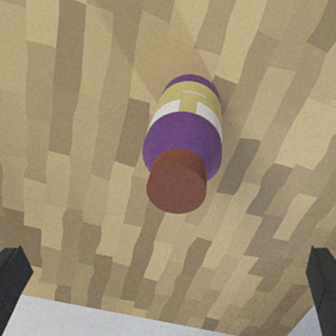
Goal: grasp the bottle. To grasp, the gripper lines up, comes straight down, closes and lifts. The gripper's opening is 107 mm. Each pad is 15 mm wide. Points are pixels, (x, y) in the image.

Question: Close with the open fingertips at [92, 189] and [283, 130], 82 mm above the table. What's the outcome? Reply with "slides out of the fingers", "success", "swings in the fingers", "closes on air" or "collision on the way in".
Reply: success
